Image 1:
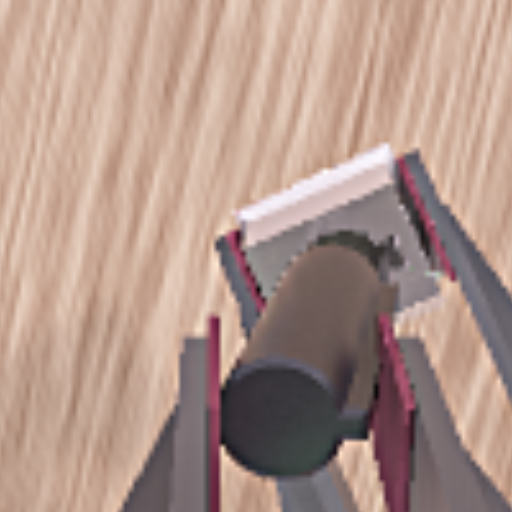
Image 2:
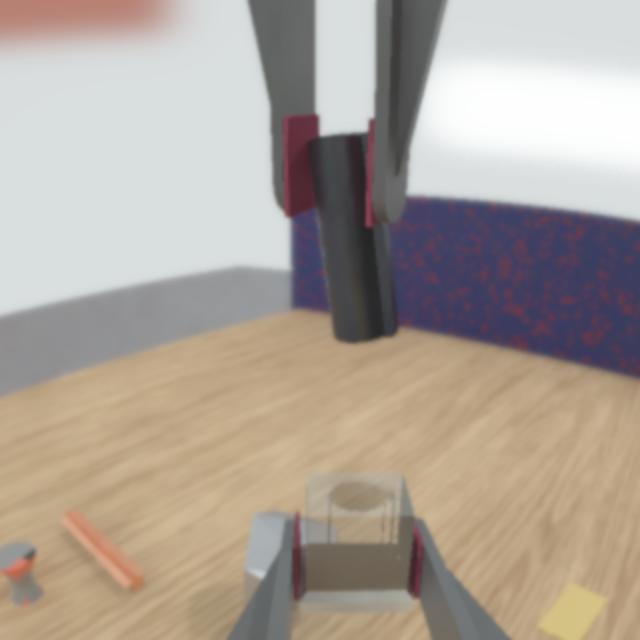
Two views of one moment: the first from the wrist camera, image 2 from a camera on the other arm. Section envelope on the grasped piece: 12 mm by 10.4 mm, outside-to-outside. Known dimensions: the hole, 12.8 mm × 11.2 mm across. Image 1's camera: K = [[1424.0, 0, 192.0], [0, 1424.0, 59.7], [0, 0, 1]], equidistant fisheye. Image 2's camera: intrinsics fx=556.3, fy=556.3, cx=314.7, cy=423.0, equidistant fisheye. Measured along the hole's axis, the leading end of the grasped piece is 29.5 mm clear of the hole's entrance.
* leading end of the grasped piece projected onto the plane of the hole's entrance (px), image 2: [356, 479]
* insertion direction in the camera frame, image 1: [0.08, -0.07, 0.99]
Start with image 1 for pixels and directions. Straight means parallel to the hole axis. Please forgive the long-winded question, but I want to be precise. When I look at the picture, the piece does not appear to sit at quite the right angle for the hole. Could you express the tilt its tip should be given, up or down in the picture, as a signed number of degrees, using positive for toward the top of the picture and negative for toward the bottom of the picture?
-3°
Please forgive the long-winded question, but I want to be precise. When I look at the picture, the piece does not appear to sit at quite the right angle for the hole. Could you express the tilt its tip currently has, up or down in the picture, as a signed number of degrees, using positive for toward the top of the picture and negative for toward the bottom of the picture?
+3°
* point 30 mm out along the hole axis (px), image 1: [351, 342]
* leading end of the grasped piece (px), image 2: [361, 336]
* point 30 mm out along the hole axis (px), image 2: [363, 342]
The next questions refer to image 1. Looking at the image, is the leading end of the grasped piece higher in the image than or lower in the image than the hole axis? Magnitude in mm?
higher, 5.1 mm
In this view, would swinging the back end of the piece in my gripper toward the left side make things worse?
Yes
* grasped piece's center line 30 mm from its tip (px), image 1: [289, 395]
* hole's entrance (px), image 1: [344, 277]
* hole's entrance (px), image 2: [357, 493]
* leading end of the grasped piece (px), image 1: [331, 292]
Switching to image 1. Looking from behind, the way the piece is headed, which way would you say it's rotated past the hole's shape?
Clockwise.
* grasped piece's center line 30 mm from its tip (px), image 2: [341, 170]
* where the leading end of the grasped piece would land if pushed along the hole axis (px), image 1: [327, 235]
